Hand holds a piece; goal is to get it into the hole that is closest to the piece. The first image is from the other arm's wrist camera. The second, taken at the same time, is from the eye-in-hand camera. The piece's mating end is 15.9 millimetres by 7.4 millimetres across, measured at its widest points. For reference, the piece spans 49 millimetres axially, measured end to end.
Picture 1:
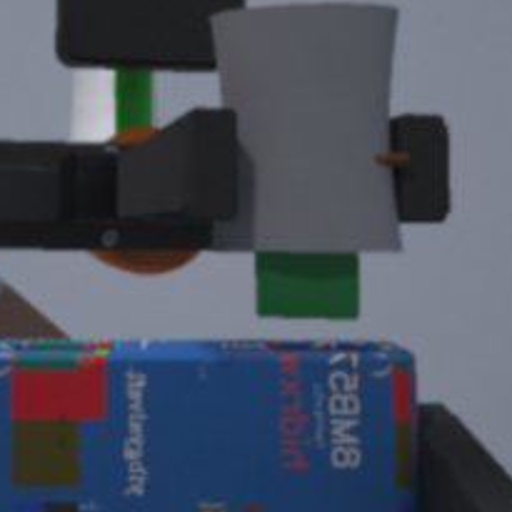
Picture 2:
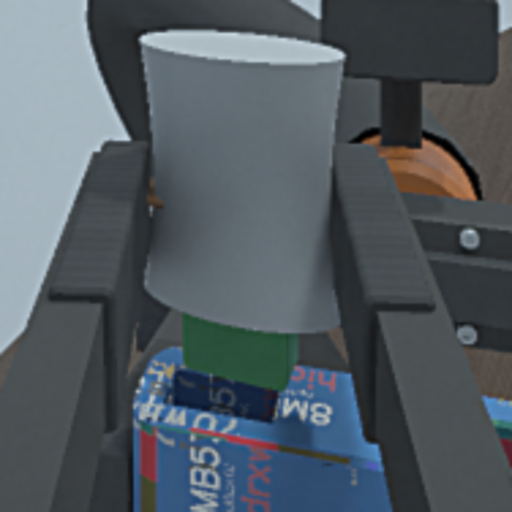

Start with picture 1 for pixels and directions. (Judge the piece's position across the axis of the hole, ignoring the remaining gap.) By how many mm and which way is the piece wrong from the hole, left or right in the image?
3 mm left
